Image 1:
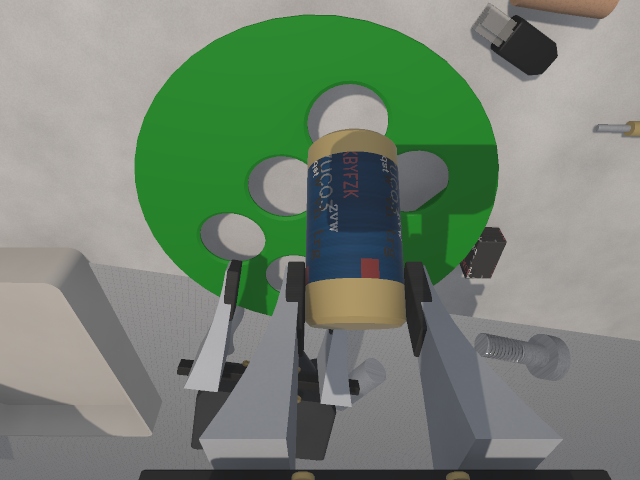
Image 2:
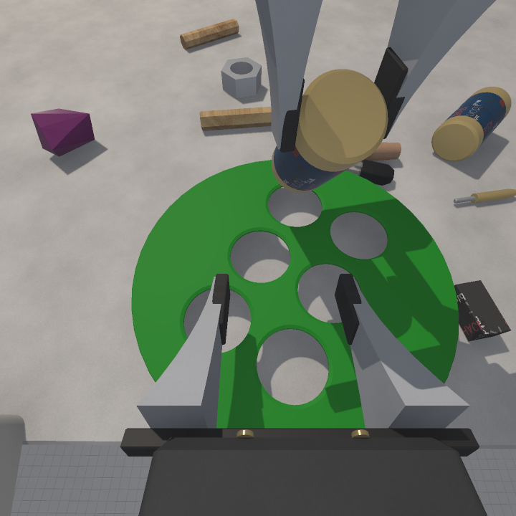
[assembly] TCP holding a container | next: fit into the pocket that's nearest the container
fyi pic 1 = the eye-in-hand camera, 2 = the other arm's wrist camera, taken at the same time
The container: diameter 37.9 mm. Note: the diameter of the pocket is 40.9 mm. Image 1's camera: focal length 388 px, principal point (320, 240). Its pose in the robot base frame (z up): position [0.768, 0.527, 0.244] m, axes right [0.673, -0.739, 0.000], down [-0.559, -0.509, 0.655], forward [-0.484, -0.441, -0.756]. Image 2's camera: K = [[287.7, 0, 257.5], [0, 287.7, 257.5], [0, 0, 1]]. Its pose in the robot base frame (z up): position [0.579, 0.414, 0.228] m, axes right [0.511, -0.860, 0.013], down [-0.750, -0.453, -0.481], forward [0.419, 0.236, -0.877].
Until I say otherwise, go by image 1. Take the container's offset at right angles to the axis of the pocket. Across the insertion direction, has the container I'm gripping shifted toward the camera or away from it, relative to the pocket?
It has shifted toward the camera.

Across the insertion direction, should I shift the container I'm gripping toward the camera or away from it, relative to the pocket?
I should shift it away from the camera.
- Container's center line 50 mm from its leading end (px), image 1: (354, 264)
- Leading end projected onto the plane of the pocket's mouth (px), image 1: (347, 117)
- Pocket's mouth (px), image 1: (347, 126)
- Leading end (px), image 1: (352, 150)

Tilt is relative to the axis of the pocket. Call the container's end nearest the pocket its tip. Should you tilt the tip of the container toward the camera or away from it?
away
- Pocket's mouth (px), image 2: (295, 203)
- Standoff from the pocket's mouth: 34.4 mm
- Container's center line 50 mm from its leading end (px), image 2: (325, 136)
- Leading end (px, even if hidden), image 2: (299, 164)
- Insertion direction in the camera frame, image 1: [0.00, -0.65, 0.76]
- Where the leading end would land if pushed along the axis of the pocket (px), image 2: (293, 199)

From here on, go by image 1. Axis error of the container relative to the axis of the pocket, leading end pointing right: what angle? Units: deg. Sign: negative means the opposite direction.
+6

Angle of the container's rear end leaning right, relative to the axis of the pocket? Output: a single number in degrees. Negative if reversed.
-6

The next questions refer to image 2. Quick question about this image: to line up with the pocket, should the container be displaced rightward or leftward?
It should be displaced rightward.

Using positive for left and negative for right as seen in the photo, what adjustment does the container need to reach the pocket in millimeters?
-2.1 mm

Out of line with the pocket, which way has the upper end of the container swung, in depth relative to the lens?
Toward the lens

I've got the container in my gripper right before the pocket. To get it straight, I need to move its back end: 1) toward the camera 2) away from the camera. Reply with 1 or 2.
2
